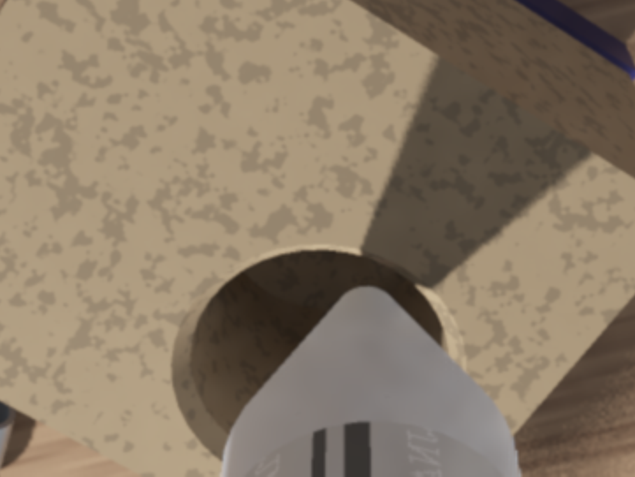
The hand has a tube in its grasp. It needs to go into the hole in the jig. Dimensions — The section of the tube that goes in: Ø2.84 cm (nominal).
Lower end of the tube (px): [365, 313]
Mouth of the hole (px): [319, 373]
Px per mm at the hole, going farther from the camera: 7.0
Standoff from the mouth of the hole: 0.4 mm
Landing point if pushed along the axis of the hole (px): [365, 311]
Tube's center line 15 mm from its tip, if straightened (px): [365, 408]
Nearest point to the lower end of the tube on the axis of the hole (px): [318, 375]

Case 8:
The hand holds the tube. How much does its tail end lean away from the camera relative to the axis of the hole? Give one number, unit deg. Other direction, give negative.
-3

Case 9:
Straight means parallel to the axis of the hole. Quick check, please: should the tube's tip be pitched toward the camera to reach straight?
Yes

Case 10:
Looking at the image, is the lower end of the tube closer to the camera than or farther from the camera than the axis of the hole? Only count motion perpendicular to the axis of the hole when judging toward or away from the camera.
Closer

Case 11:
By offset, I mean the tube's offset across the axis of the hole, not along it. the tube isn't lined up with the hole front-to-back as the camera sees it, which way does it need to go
back, away from the camera

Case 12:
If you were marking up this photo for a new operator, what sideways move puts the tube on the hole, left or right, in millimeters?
Left, 5.3 mm

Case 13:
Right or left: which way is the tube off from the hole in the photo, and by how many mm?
Right, 5.3 mm
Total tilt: 4 deg
